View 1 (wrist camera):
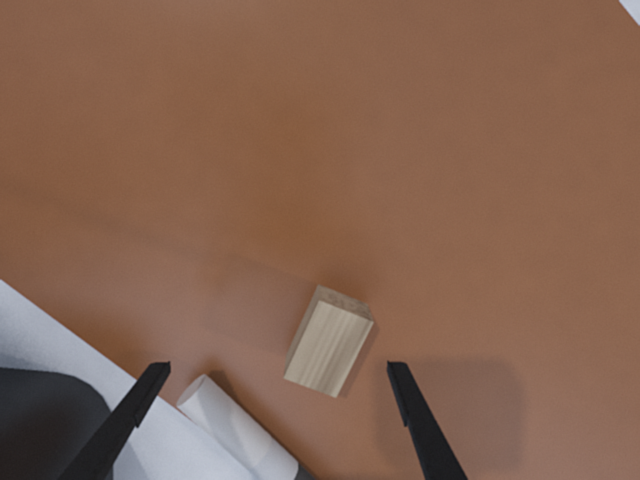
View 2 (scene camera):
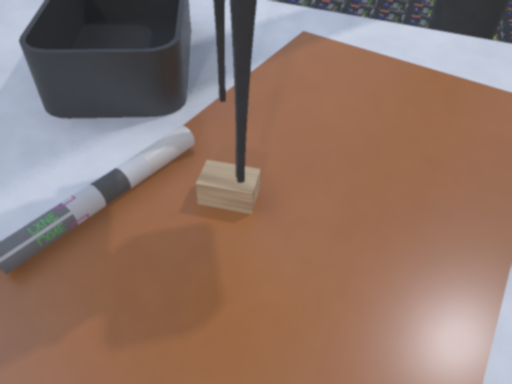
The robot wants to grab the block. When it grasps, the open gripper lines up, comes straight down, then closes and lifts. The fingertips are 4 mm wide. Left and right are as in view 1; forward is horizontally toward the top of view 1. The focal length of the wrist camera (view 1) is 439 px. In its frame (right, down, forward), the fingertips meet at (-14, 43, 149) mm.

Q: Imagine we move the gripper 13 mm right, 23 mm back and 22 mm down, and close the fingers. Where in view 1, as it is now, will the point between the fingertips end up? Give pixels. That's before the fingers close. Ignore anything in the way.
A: (316, 388)

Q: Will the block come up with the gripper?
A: No
